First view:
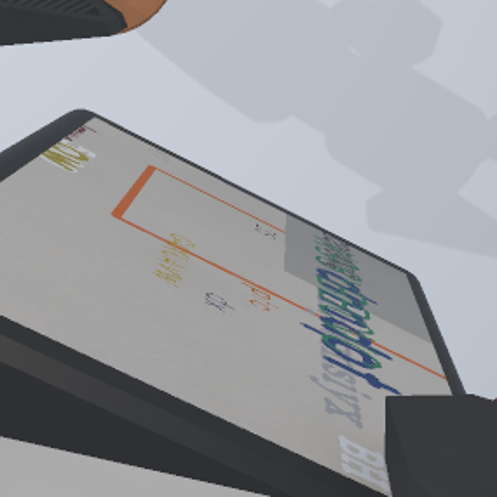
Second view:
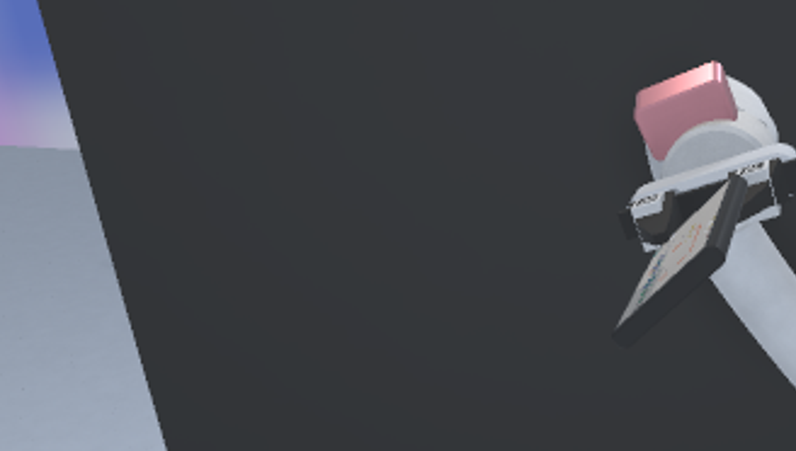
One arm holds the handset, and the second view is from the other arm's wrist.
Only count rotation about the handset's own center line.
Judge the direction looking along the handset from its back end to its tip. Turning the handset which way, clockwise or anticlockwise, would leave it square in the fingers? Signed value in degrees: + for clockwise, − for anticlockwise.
-28.2
